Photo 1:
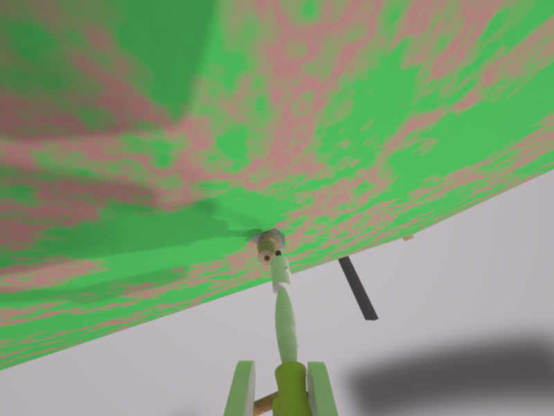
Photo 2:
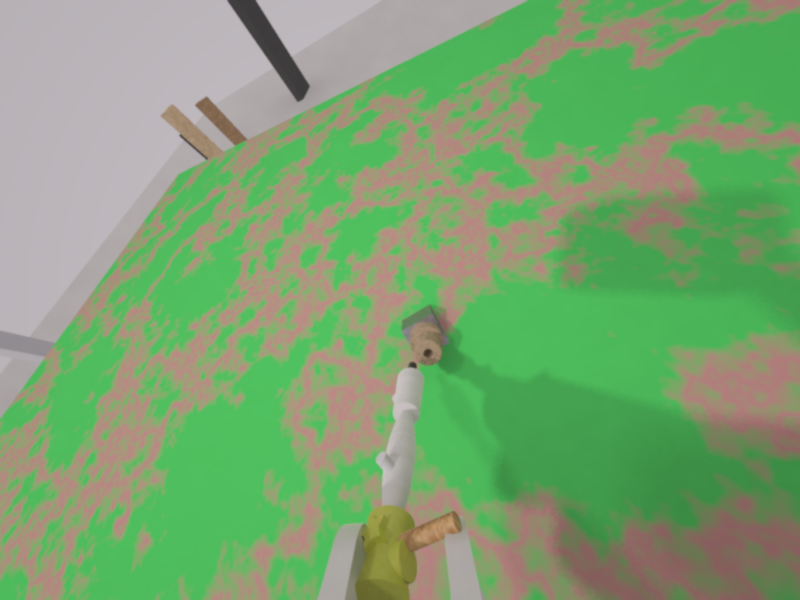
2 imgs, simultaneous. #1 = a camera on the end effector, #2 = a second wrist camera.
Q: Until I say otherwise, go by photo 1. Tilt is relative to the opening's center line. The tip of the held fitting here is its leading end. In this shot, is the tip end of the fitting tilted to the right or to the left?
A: It's tilted to the left.
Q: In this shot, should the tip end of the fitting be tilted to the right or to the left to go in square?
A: It should be tilted to the right.
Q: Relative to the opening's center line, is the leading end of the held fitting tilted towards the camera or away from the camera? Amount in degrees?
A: away, 1.4°
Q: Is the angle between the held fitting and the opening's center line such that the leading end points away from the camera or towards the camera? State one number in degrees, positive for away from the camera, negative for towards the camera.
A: 1.4
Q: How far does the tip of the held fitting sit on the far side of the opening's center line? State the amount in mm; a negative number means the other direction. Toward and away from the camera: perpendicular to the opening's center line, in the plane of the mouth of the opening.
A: -5.0
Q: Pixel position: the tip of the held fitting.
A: [278, 252]
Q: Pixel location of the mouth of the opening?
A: [266, 258]
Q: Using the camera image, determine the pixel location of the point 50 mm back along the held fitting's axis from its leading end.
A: [286, 332]
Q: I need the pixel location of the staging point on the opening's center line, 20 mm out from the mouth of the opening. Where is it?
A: [263, 281]
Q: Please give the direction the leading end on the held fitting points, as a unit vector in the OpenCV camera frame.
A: [-0.07, -0.31, 0.95]
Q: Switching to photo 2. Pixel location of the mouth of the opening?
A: [428, 353]
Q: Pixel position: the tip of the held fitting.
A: [412, 365]
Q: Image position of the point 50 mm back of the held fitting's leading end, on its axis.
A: [398, 469]
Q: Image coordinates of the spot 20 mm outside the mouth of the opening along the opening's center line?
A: [432, 379]
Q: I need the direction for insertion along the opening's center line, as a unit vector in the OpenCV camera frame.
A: [0.02, -0.22, 0.97]
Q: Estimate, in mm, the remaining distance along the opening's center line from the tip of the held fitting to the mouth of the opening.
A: 0.4 mm
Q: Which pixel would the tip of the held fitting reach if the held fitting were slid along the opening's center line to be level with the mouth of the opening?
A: [412, 364]
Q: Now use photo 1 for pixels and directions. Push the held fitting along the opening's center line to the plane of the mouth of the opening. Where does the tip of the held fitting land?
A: [278, 252]
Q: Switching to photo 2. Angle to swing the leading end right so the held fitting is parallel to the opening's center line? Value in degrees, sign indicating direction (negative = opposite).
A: -4.5
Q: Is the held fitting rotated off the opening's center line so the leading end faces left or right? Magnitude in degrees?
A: right, 4.5°
